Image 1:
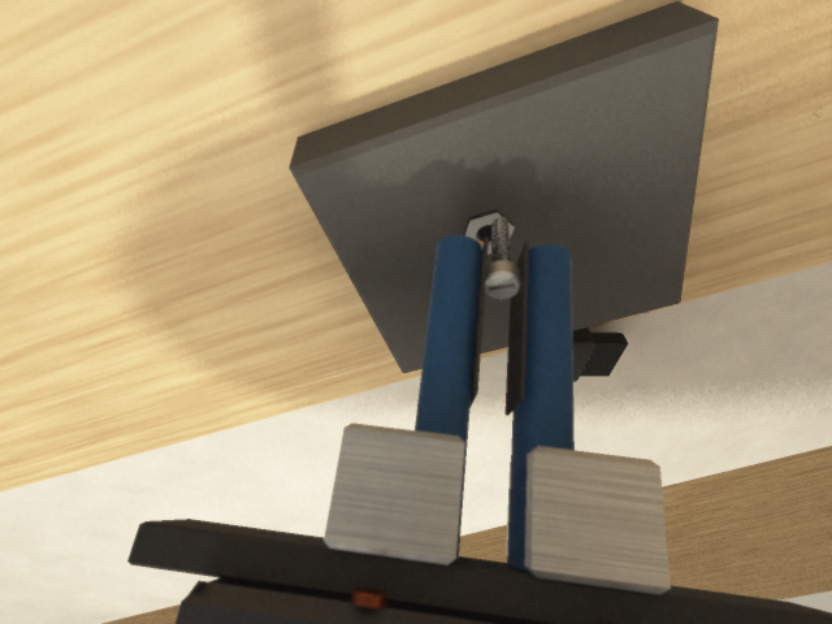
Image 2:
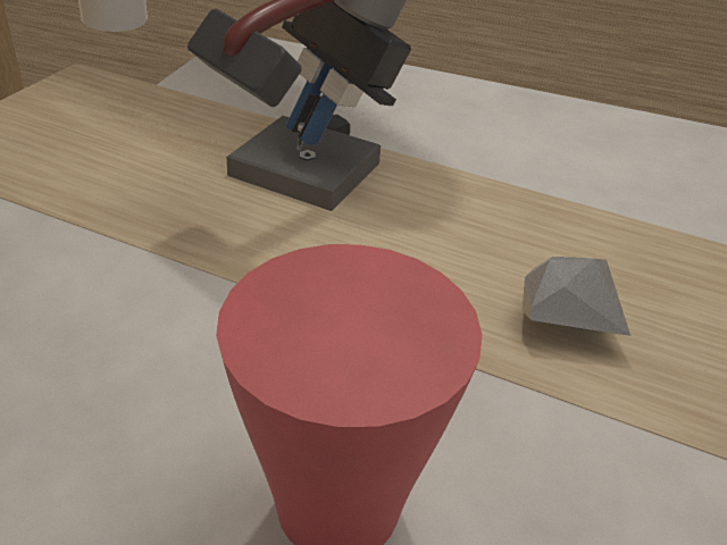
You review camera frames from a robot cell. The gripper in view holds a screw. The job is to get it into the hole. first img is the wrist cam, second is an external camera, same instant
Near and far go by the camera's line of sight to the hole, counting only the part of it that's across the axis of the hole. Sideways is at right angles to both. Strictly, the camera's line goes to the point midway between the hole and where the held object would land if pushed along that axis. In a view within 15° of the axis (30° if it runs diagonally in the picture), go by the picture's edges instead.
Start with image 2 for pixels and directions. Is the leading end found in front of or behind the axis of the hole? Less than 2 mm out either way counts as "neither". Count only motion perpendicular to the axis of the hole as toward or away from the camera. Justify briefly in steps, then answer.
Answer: Image 2: leading end at [298, 148], hole at [307, 154]
Image 1: leading end at [500, 223], hole at [488, 235]
Let g be the gap along the axis, d the offset away from image 2's camera, and s the offset to the right in image 2
s ≈ -6.7 mm
In image 2 it looks 4.0 mm out along the axis: 0.87 g + 0.5 d = 4.0
In image 1 it looks 3.4 mm across the axis (right is positive): 0.46 d - 0.89 s = 3.4
Solving: g = 7.8 mm, d = -5.6 mm
Final answer: In front

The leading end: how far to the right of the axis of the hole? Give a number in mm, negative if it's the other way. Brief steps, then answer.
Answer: Leading end at [298, 148], hole at [307, 154]
Gap along the axis ≈ 7.8 mm
Pushed straight in, it lands at [298, 157]
Its miss has a component of 8.7 px to the left
Scale that way ≈ 1.31 px/mm
Offset = 8.7 / 1.31 = 6.6 mm
Final answer: -6.6

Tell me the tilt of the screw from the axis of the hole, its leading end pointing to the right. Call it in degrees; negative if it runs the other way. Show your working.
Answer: Leading end at [298, 148]
20 mm back along its center line: [303, 126]
If it were straight, that would be at [298, 124]
The difference has a component of 4.1 px to the right
At about 1.36 px/mm, that's 4.1 / 1.36 = 3.0 mm
Its back end leans asin(3.0 / 20) = 9° that way, so its leading end points to the left
Final answer: -9

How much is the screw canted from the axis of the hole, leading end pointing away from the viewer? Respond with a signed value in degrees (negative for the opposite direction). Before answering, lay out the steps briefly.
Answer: If it were straight, the screw would be seen about 60° from end-on
It's seen about 54° from end-on
Its back end leans 60 - 54 = 6° toward the viewer, so its leading end points away from the viewer
Final answer: 6

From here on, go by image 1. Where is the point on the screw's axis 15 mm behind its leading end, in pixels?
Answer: [501, 265]

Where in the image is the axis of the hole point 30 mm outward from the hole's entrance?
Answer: [514, 317]

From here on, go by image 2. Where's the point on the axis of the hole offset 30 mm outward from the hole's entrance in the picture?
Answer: [308, 119]

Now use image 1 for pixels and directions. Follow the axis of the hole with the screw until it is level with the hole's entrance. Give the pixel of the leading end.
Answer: [493, 205]
